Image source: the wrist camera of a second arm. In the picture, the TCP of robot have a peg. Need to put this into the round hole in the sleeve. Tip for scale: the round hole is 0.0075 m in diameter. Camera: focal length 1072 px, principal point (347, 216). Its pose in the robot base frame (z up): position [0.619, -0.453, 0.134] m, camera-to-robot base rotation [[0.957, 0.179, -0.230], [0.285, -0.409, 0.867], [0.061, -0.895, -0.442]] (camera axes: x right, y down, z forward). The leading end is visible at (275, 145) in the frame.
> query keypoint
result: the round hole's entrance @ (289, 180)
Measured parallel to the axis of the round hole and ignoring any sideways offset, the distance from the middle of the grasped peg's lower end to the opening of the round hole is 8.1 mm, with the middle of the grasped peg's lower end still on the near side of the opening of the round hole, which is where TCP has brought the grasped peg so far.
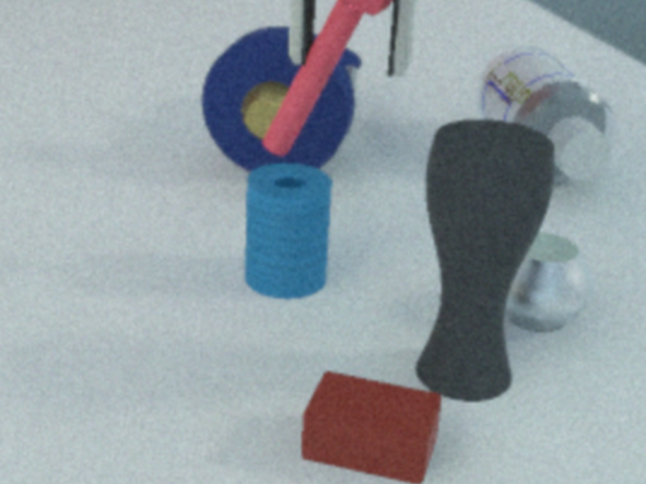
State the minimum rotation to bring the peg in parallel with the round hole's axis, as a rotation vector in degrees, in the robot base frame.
[-4, -25, 0]
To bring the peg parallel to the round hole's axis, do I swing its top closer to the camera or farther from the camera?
Farther
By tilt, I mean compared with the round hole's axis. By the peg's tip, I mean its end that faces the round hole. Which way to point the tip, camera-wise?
Toward the camera.
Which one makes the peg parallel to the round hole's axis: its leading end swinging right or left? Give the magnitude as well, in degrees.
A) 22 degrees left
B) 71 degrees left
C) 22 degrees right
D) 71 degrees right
C
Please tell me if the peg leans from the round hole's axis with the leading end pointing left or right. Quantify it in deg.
Left, 22 degrees
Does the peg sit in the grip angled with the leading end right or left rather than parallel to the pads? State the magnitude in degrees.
Left, 24 degrees
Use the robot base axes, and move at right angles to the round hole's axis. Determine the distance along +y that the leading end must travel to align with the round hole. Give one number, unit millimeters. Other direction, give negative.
-0.6
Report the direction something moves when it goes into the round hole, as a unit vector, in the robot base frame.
[0.00, 0.00, -1.00]
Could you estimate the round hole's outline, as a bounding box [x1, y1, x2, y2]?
[274, 174, 305, 187]
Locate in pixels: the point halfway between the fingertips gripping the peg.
(349, 66)
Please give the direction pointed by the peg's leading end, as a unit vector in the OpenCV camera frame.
[-0.44, 0.71, 0.55]
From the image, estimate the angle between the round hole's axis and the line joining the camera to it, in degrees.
66 degrees
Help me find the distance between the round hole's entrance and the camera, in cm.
25.7 cm
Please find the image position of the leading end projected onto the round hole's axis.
(290, 149)
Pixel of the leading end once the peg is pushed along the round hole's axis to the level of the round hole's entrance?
(274, 176)
